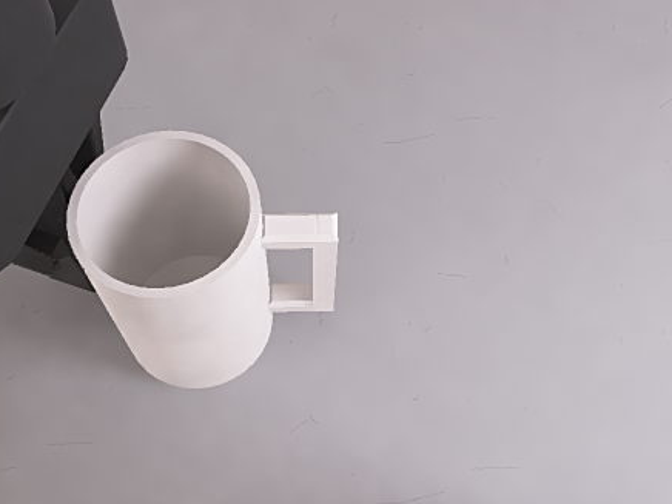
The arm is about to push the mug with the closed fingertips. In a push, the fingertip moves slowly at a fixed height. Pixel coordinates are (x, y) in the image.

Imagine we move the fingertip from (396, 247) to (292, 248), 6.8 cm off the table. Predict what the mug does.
It slides along with almost no turn.
